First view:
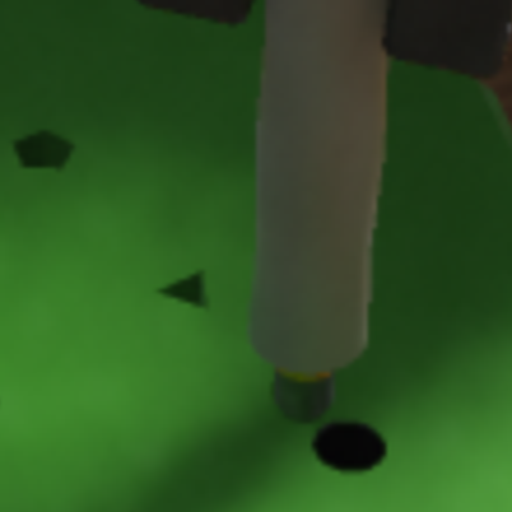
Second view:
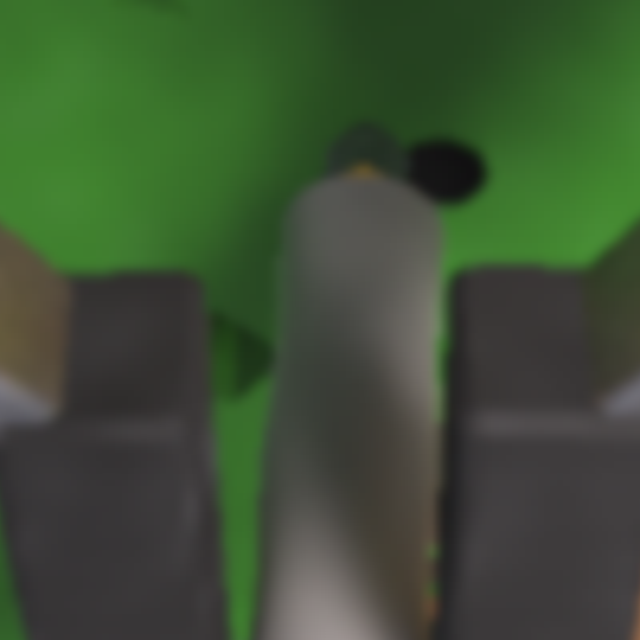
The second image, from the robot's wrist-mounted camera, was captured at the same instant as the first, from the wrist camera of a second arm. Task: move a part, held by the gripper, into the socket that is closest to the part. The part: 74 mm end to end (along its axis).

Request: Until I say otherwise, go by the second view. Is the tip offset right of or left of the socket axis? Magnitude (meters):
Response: left, 0.0036 m

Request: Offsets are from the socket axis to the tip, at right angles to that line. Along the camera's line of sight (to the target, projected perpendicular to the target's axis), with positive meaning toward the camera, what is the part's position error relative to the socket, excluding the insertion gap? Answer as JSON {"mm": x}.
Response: {"mm": 2.3}

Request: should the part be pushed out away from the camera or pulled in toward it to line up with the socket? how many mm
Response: pushed out away from the camera, 2.3 mm
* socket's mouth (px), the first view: x=349, y=446
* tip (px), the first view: x=302, y=409
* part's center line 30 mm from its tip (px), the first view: x=327, y=32
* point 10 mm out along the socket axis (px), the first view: x=364, y=333
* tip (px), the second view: x=368, y=142
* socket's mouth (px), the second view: x=441, y=174
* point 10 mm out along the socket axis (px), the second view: x=445, y=312
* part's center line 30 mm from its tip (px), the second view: x=339, y=624
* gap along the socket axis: 0.0002 m
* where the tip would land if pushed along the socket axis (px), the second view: x=368, y=139
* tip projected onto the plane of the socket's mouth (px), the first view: x=302, y=411

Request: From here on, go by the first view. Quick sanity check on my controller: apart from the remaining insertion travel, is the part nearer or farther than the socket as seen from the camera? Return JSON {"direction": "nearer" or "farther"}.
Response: {"direction": "farther"}

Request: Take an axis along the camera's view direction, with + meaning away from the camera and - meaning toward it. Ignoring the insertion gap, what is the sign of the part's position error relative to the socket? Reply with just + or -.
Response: +
